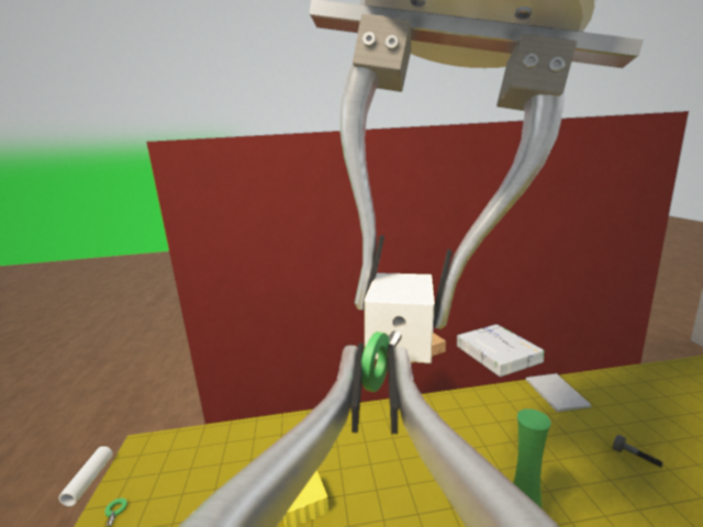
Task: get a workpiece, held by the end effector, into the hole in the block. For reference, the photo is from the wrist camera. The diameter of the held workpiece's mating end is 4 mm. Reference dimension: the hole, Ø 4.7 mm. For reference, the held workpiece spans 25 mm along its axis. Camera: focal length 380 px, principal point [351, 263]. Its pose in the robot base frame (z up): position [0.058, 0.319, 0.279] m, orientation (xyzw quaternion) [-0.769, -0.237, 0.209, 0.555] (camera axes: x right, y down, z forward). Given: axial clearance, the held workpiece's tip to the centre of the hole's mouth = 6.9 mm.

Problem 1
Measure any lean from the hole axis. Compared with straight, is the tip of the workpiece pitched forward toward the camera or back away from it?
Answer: The tip is pitched forward toward the camera.
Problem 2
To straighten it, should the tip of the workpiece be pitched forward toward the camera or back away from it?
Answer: The tip should be pitched back away from the camera.
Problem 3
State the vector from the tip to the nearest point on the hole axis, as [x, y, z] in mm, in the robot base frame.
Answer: [0.4, 0.3, 1.7]
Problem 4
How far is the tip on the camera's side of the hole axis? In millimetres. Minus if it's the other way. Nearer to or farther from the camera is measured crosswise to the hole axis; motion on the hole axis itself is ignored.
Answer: -1.8
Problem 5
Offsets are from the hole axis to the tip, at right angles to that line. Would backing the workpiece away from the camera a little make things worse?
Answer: Yes
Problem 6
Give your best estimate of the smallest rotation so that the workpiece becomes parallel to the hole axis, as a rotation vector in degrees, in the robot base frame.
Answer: [-1, 1, 15]
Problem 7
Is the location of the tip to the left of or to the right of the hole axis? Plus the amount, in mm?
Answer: Left, 0.3 mm
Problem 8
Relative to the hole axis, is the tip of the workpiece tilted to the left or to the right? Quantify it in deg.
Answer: Right, 15°
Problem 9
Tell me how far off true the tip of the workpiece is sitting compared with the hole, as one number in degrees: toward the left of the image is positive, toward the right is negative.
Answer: -15°
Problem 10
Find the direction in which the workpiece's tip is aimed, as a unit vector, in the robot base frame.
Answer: [-0.20, 0.98, -0.06]
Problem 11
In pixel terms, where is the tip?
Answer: [396, 336]
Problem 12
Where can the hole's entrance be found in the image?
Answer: [399, 322]
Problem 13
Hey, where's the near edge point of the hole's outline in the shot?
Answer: [400, 315]
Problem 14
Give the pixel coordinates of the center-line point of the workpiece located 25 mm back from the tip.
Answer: [364, 374]
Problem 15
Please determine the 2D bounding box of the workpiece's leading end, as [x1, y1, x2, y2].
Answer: [390, 330, 402, 341]
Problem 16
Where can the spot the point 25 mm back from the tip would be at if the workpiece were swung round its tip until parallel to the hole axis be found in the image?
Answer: [390, 377]
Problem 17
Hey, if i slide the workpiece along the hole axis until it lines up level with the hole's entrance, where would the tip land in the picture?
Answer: [397, 327]
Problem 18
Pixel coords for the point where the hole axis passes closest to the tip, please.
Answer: [397, 330]
